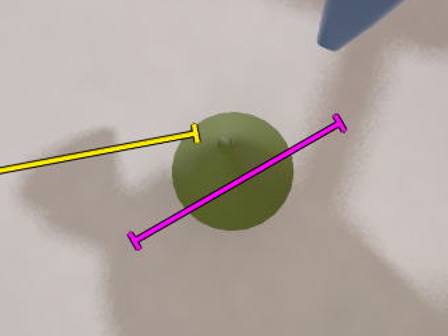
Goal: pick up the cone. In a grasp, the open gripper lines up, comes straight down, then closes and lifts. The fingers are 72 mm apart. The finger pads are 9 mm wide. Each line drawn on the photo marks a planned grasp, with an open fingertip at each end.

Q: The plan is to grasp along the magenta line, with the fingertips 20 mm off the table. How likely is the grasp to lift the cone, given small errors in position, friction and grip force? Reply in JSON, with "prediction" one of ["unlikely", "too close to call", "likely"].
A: {"prediction": "unlikely"}
